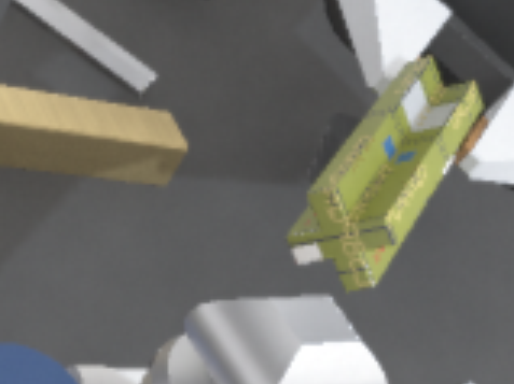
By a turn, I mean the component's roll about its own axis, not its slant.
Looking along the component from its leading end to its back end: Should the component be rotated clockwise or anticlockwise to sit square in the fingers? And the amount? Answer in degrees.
Anticlockwise, 31°
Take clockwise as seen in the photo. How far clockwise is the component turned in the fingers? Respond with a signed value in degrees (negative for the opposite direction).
31
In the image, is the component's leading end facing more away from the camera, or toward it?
Toward
